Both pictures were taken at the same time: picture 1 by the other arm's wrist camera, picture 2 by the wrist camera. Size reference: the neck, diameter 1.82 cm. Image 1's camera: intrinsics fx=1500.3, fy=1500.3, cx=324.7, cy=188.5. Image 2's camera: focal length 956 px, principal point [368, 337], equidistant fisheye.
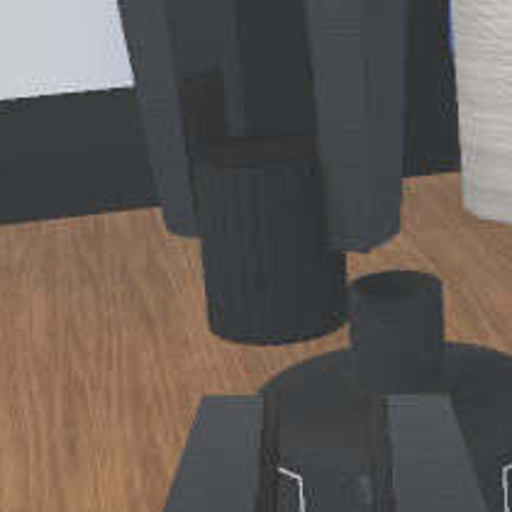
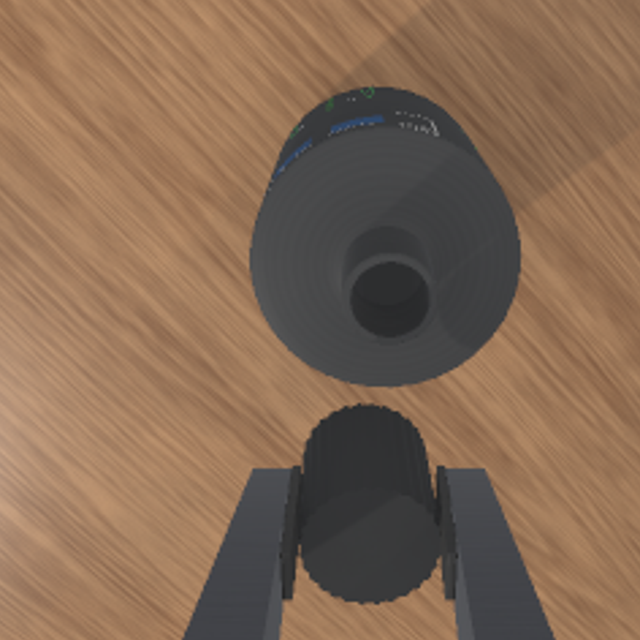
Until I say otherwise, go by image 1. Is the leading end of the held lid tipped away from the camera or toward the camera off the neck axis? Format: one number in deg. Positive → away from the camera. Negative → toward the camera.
1
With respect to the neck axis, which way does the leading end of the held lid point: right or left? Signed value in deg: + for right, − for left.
-1
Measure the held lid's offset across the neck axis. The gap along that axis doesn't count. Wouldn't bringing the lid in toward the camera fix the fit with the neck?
No
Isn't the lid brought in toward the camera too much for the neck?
Yes
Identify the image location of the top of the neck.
[393, 284]
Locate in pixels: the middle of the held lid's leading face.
[278, 319]
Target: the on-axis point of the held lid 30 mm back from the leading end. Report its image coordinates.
[266, 150]
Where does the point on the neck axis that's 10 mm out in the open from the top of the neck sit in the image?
[390, 233]
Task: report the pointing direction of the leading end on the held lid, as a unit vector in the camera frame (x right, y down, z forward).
[0.06, 0.96, 0.27]
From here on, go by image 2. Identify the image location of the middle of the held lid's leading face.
[364, 458]
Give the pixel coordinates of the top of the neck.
[390, 300]
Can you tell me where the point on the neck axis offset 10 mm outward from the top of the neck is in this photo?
[392, 319]
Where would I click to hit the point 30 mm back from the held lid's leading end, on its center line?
[370, 547]
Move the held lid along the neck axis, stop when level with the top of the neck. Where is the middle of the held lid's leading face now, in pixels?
[364, 450]
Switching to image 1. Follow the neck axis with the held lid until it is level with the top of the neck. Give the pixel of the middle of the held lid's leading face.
[280, 337]
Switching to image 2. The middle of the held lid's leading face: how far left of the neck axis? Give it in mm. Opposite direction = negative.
6.7
